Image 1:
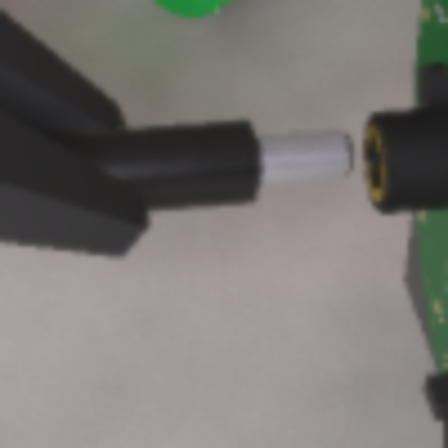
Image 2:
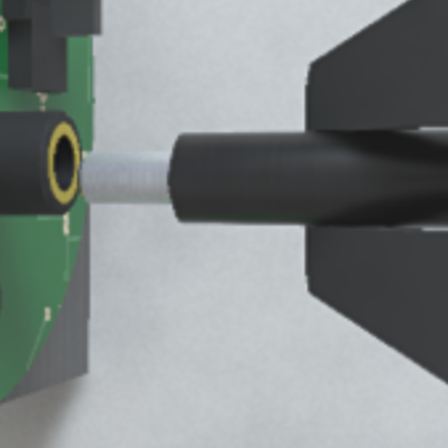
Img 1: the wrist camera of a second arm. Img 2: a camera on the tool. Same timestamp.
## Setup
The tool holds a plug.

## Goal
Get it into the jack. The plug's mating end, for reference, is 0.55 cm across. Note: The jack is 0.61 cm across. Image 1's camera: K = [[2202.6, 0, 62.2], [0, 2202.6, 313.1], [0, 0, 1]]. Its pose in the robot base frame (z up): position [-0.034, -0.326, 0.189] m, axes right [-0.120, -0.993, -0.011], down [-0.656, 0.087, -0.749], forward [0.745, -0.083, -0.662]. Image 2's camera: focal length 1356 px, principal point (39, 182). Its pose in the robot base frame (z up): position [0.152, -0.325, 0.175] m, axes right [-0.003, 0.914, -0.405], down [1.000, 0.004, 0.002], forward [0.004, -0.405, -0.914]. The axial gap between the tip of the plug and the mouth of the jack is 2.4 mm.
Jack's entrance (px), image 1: (374, 163)
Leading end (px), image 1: (350, 154)
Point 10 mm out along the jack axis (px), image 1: (284, 171)
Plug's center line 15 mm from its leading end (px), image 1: (214, 164)
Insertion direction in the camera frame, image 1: [0.99, -0.09, 0.08]
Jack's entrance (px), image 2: (64, 163)
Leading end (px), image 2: (83, 178)
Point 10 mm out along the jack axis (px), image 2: (153, 163)
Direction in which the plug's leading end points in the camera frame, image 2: [-0.91, 0.00, 0.41]
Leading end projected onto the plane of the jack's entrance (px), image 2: (62, 177)
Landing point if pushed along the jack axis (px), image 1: (371, 152)

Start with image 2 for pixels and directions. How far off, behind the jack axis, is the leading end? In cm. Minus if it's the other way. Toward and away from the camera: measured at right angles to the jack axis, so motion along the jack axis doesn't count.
0.0

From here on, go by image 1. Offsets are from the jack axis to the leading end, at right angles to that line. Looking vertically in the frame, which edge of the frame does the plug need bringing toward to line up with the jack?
The bottom edge

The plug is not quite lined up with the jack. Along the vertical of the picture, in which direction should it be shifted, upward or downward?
Downward

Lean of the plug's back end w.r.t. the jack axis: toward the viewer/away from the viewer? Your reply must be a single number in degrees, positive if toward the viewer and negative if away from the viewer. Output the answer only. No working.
0
